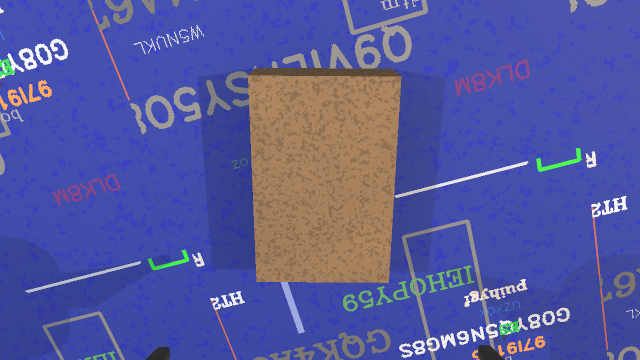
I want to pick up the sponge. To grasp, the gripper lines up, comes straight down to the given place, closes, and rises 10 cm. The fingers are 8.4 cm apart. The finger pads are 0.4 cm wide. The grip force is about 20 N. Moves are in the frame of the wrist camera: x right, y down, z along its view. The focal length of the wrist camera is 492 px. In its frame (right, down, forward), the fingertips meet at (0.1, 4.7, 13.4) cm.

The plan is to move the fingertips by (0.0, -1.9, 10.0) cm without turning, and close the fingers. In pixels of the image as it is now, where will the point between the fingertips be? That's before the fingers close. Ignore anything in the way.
(321, 238)

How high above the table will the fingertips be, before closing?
1.8 cm

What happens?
It's held firmly, and lifts cleanly.

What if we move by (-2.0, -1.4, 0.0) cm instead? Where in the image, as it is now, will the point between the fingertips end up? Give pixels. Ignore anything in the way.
(249, 299)

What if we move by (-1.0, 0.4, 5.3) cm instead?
(296, 313)

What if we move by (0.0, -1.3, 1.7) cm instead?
(323, 289)
